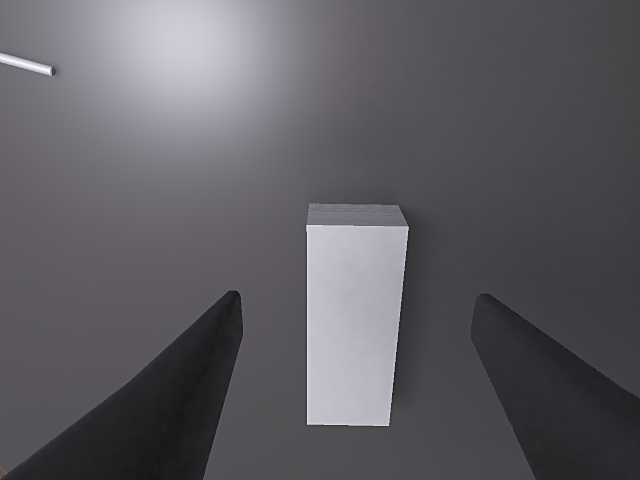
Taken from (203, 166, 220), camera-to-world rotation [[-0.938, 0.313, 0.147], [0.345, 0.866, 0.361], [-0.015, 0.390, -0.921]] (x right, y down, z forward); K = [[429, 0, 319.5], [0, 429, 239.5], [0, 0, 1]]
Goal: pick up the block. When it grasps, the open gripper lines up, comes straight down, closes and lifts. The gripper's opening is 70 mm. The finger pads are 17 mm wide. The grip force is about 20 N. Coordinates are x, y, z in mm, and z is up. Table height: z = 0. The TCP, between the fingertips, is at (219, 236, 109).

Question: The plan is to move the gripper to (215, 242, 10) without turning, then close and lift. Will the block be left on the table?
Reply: No.

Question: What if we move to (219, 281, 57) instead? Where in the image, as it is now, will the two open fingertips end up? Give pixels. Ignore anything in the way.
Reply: (303, 329) and (458, 331)

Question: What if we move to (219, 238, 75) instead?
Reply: (260, 269) and (446, 271)
